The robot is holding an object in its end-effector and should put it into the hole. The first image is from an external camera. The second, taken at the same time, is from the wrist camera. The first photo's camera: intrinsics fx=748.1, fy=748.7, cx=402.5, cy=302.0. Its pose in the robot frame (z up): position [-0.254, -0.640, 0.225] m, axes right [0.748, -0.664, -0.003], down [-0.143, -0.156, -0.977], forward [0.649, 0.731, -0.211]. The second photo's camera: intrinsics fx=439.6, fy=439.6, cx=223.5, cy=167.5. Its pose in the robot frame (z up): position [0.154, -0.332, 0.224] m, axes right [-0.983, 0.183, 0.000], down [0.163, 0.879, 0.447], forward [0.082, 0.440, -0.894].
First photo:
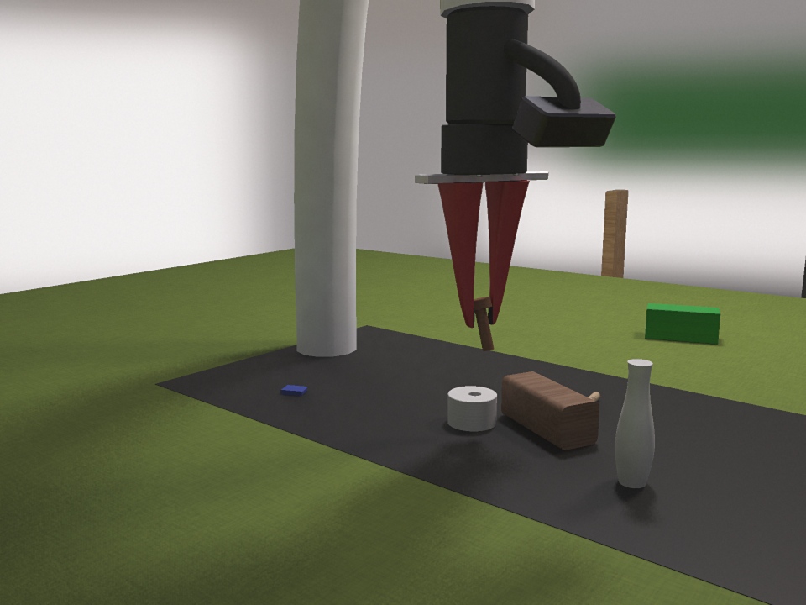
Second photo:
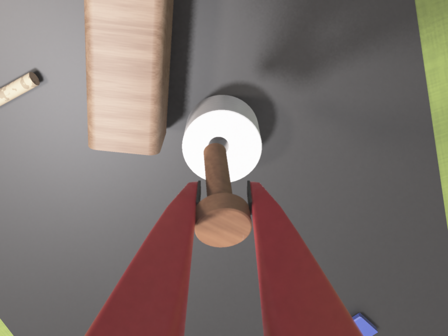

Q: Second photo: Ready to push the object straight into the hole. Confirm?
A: No. Tilt the object's back end 6° to the left and 14° toward the viewer, pivoting on its tip. Move the object 0.0016 m to the right and 0.0153 m away from the viewer. Then guide it straight in.
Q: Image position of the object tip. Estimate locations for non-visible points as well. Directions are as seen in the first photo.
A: (488, 349)
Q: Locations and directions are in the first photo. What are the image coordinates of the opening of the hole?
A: (474, 393)
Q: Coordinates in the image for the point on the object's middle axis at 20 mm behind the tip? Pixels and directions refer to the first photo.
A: (483, 324)
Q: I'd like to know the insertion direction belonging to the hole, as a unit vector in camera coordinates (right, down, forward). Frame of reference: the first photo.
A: [0.00, 0.98, 0.21]
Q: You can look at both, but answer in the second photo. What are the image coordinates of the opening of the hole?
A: (218, 146)
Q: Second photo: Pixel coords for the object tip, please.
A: (214, 152)
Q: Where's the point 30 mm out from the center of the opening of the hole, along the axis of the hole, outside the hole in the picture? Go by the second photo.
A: (217, 174)
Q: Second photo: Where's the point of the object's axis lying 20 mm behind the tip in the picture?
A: (218, 186)
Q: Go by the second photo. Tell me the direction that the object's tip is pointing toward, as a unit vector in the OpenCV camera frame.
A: [-0.09, -0.65, 0.76]
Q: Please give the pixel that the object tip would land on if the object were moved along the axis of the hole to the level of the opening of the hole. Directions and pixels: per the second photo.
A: (216, 117)
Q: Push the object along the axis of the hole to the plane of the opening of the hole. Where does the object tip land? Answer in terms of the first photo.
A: (487, 398)
